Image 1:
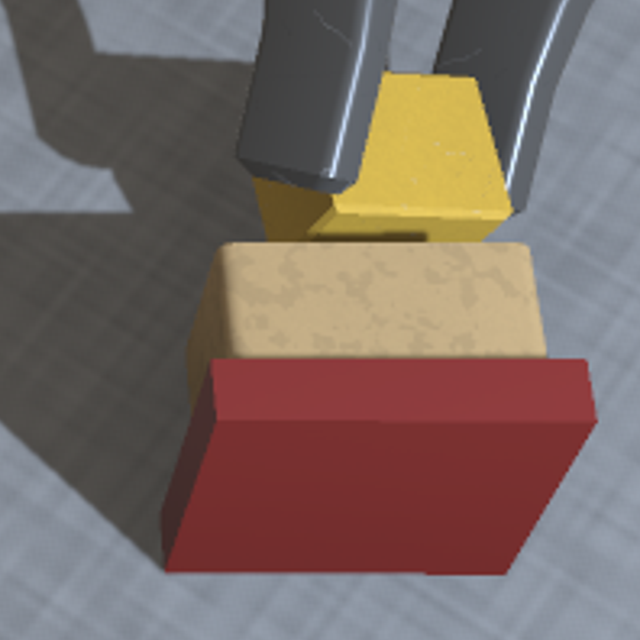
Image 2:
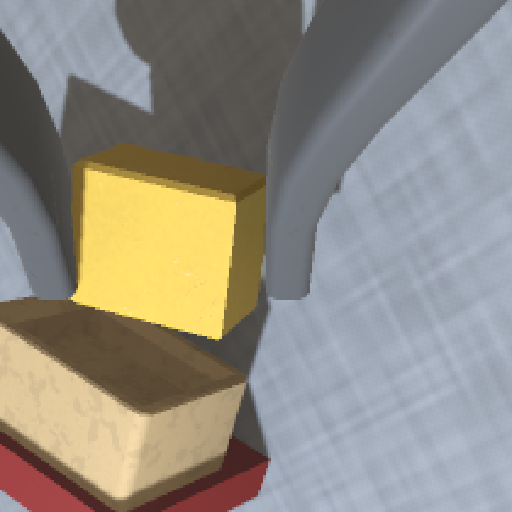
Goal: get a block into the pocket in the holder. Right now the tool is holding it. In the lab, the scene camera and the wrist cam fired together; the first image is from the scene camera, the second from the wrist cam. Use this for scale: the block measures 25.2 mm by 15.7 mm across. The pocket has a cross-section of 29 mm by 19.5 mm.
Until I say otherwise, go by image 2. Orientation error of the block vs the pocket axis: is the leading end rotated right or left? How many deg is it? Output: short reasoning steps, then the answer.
Leading end at (164, 306)
20 mm back along its center line: (175, 175)
If it were straight, that would be at (194, 180)
The difference has a component of 20.1 px left
At about 6.95 px/mm, that's 20.1 / 6.95 = 2.9 mm
Its back end leans asin(2.9 / 20) = 8° that way, so its leading end points right
Answer: 8° right
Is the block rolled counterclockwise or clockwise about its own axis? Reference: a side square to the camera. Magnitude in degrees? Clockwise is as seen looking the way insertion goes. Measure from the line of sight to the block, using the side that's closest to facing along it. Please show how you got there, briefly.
Across its leading end, its midline runs from (97, 289) to (234, 324)
Square to the camera, that would run from (89, 299) to (239, 314)
So it's rolled about 22° clockwise
Answer: 22° clockwise
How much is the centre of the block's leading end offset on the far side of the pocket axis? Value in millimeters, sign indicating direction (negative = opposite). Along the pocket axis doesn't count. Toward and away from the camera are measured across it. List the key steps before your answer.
Image 2: leading end at (164, 306), pocket at (116, 342)
Image 1: leading end at (393, 244), pocket at (351, 300)
Let g be the gap along the axis, d the offset away from image 2's camera, and s the offset to the right in image 2
s ≈ 6.2 mm
In image 2 it looks 7.1 mm out along the axis: 0.91 g + 0.42 d - 0.01 s = 7.1
In image 1 it looks 5.9 mm across the axis (right is positive): -0.79 d + 0.61 s = 5.9
Solving: g = 9.1 mm, d = -2.7 mm
Answer: -2.7
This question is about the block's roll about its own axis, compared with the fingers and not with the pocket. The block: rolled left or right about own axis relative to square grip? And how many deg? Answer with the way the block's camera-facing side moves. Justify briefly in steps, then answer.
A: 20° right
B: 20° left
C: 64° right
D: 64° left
Across its leading end, its midline runs from (97, 289) to (234, 324)
Square in the fingers, that would run from (89, 298) to (239, 315)
So it's rolled about 20° left
Answer: B
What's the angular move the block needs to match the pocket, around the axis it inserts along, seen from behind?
17 degrees clockwise
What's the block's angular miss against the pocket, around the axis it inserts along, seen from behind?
17 degrees counterclockwise
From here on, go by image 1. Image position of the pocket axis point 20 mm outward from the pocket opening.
(333, 165)
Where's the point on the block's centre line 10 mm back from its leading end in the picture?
(375, 175)
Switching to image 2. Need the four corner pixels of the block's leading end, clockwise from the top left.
(76, 302), (116, 277), (249, 311), (217, 339)
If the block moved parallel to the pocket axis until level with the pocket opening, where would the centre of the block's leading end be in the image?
(152, 358)
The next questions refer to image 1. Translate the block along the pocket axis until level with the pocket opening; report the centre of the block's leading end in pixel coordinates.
(402, 306)
